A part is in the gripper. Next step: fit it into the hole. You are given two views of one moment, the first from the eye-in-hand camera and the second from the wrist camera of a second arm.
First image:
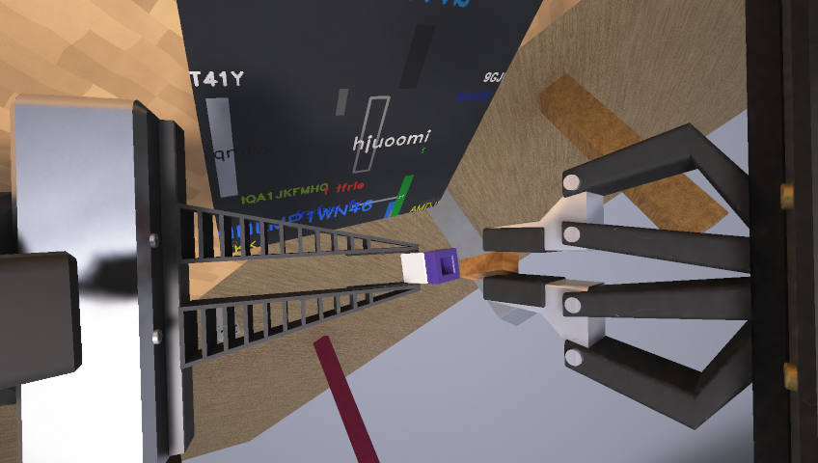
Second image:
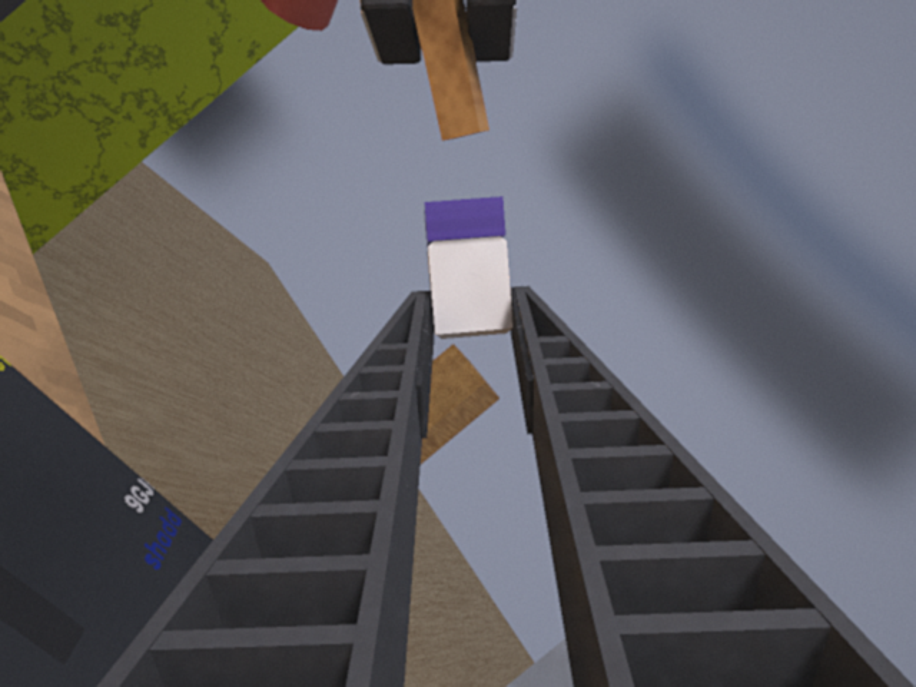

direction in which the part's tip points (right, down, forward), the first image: [-0.45, 0.21, 0.87]

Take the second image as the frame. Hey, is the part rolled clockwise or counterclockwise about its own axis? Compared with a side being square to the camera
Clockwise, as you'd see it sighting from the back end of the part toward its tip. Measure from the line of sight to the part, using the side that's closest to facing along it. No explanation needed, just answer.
clockwise
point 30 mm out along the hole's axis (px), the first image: [505, 264]
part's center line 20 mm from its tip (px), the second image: [441, 15]
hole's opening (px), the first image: [447, 265]

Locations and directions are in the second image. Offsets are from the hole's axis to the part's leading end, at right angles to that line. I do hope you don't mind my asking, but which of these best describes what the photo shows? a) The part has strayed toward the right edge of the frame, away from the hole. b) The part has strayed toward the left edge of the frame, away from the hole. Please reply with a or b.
a

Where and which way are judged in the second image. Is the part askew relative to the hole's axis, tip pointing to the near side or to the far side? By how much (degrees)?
far side, 13°

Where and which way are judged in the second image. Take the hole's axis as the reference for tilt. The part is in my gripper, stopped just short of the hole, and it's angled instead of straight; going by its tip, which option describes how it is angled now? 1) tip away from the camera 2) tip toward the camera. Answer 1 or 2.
1

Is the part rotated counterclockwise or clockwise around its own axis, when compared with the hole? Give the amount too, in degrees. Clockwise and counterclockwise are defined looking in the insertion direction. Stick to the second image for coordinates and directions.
clockwise, 22°
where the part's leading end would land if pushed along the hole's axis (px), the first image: [446, 270]

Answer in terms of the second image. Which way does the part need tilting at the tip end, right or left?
Left

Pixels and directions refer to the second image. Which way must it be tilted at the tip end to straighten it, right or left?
left
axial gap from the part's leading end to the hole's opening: 12.1 mm
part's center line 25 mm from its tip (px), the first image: [509, 261]
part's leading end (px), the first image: [467, 269]
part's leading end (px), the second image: [466, 135]

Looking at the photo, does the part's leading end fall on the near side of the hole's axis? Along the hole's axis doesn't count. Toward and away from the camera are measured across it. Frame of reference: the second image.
yes
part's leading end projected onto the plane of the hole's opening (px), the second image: [471, 203]
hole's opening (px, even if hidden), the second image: [461, 204]
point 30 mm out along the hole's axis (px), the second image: [447, 36]
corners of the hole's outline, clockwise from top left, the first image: [440, 258], [452, 255], [454, 272], [442, 275]
